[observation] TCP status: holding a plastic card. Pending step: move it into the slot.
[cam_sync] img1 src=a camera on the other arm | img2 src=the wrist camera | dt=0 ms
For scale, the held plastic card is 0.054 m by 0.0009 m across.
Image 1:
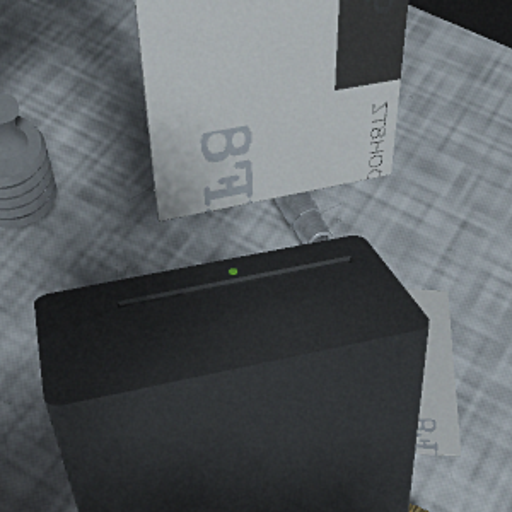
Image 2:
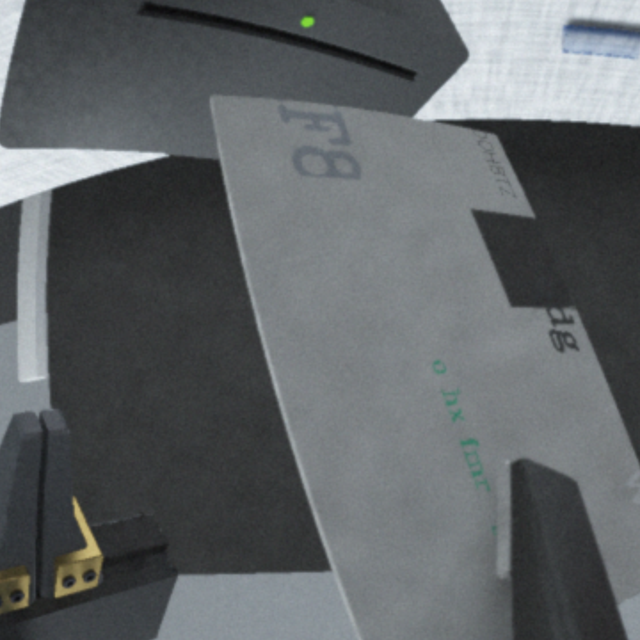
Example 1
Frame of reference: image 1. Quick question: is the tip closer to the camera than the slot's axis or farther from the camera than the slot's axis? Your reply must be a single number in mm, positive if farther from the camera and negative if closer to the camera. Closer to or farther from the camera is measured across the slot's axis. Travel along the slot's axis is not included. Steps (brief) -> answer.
Image 1: tip at (278, 196), slot at (237, 281)
Image 2: tip at (370, 111), slot at (294, 38)
Let g be the gap along the axis, d the offset away from image 1's camera, and s the offset to the right in image 1
s ≈ 10.2 mm
In image 1 it looks 17.2 mm out along the axis: 0.85 g + 0.52 d - 0.02 s = 17.2
In image 2 it looks 15.9 mm out along the axis: 0.59 g - 0.47 d + 0.65 s = 15.9
Solving: g = 18.4 mm, d = 3.4 mm
=> +3.4
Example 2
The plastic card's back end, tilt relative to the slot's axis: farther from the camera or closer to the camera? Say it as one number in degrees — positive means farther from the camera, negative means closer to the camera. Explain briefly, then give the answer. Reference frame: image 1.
Tip at (278, 196)
30 mm back along its center line: (278, 50)
If it were straight, that would be at (273, 50)
The difference has a component of 0.1 px closer to the camera
At about 1.65 px/mm, that's 0.1 / 1.65 = 0.1 mm
Its back end leans asin(0.1 / 30) = 0° that way
=> 0
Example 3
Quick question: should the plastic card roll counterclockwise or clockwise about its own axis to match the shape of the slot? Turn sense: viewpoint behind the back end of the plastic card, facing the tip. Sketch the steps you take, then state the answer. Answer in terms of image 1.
Across its tip, its midline runs from (165, 219) to (384, 175)
Matched to the slot, that would run from (162, 214) to (389, 180)
So it's rolled about 6° counterclockwise
=> clockwise
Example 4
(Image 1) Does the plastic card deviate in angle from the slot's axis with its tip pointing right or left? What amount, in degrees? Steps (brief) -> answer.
Tip at (278, 196)
30 mm back along its center line: (278, 50)
If it were straight, that would be at (273, 50)
The difference has a component of 5.8 px right
At about 5.24 px/mm, that's 5.8 / 5.24 = 1.1 mm
Its back end leans asin(1.1 / 30) = 2° that way, so its tip points left
=> left, 2°
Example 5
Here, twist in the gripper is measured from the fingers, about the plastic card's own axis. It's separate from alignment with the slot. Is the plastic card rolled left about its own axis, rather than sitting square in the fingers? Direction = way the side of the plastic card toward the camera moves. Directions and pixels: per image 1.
no
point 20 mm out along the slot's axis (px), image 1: (231, 200)
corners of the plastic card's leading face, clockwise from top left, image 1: (164, 218), (383, 174), (385, 176), (165, 220)
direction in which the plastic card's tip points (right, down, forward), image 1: [0.04, 0.75, 0.66]
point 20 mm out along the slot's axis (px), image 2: (313, 107)
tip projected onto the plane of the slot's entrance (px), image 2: (348, 50)
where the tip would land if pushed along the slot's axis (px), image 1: (281, 270)
